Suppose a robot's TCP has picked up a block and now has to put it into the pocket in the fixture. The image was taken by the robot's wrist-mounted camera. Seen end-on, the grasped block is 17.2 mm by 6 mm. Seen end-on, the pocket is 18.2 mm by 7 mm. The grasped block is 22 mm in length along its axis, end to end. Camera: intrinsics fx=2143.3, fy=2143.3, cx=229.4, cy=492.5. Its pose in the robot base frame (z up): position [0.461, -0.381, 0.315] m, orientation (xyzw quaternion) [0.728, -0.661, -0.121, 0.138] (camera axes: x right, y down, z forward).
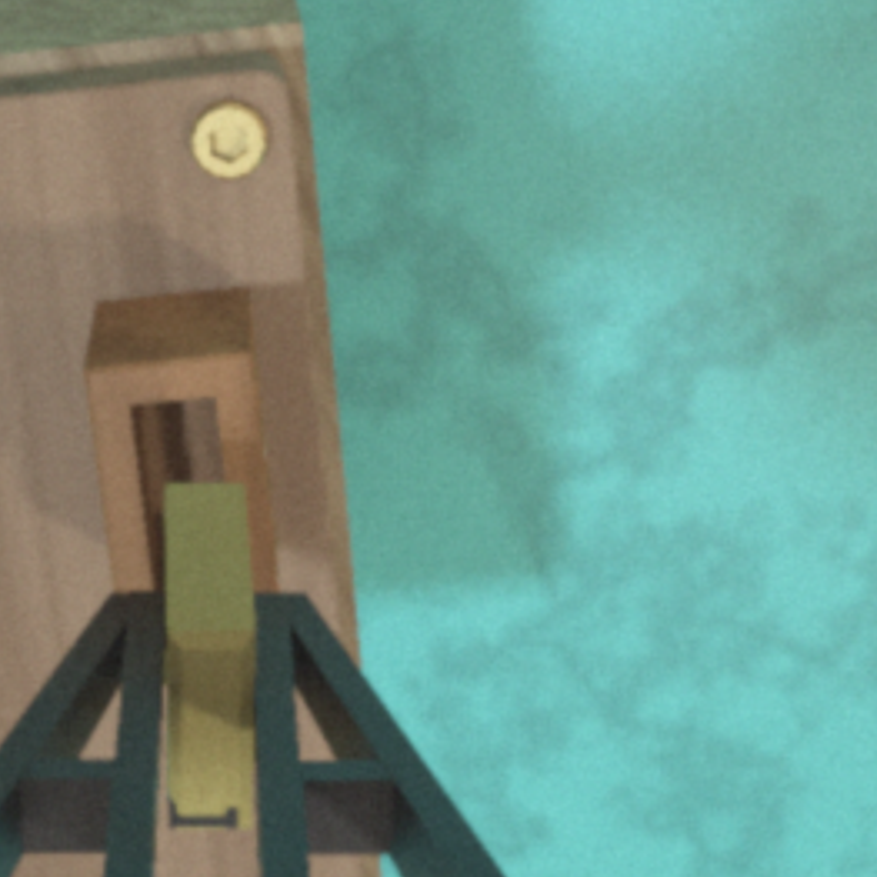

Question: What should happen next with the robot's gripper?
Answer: Swing the block's rear end 9 degrees to the near side, pivoting on its leading end. Turn it 7 degrees counterclockwise, as seen from its rear end. Move the block 2 mm left and 3 mm to the near side. Then guide it straight in.
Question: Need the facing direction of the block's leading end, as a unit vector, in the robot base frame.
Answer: [0.15, 0.04, -0.99]
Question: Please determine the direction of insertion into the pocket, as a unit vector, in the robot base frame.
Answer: [0.00, 0.00, -1.00]
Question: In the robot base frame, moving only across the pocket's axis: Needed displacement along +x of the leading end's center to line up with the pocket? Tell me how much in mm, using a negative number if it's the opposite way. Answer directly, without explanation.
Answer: 3
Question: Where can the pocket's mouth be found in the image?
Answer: [185, 505]
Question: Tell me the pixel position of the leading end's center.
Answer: [203, 572]
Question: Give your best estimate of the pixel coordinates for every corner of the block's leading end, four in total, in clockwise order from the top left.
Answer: [177, 488], [230, 488], [228, 652], [177, 652]
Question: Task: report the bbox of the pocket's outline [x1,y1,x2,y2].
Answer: [129, 396, 239, 610]
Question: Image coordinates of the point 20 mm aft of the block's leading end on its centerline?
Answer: [210, 722]
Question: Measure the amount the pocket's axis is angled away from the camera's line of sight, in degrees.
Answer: 21 degrees
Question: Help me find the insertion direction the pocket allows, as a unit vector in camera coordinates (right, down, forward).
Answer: [-0.01, -0.36, 0.93]
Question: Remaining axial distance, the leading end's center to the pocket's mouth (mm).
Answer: 8 mm
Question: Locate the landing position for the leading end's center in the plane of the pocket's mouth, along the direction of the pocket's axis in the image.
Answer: [204, 536]
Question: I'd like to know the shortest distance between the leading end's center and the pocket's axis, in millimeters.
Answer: 3 mm
